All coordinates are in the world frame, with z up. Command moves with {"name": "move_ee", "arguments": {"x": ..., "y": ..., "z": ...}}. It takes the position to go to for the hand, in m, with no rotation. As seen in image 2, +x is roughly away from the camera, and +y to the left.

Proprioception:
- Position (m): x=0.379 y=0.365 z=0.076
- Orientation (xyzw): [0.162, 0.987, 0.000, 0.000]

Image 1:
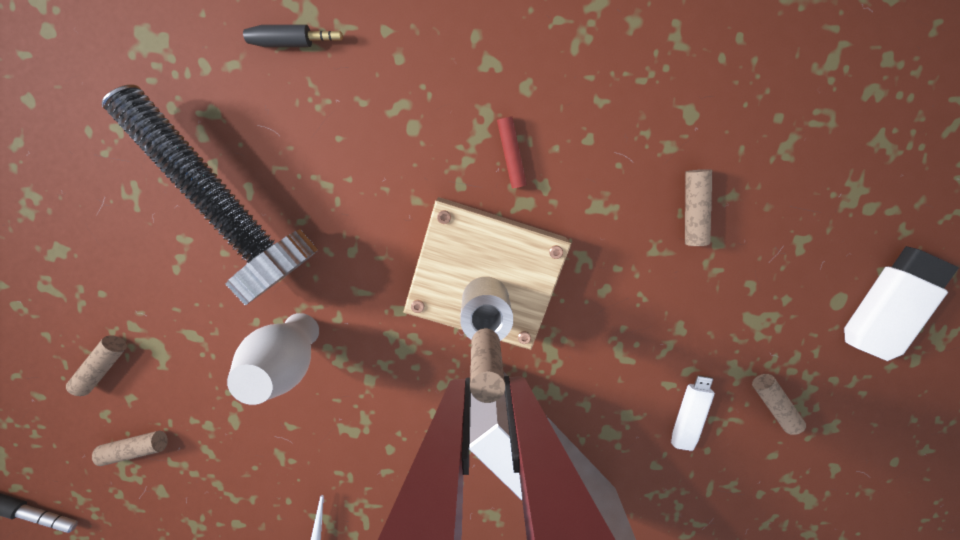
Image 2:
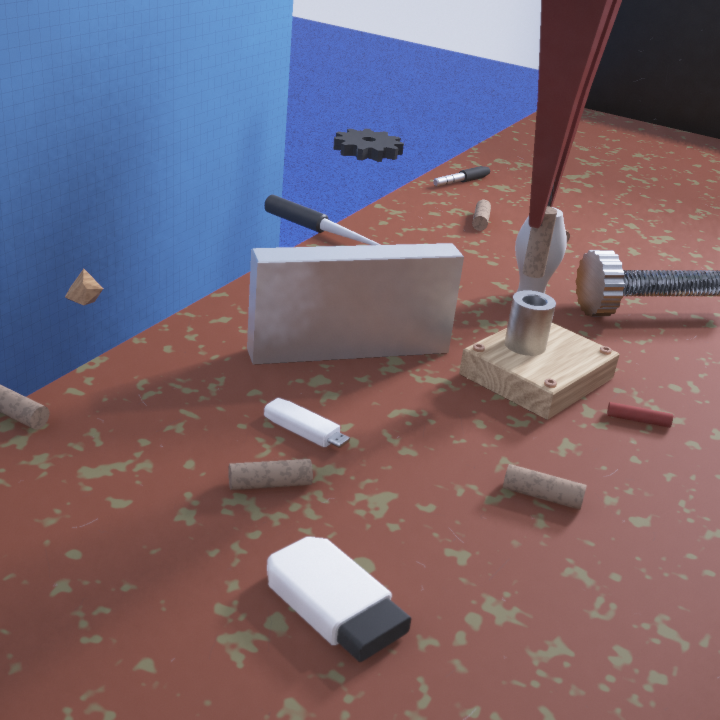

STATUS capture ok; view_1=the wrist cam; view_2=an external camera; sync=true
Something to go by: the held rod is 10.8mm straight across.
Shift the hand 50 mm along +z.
{"name": "move_ee", "arguments": {"x": 0.379, "y": 0.365, "z": 0.126}}

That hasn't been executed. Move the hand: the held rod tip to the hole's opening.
{"name": "move_ee", "arguments": {"x": 0.377, "y": 0.362, "z": 0.062}}
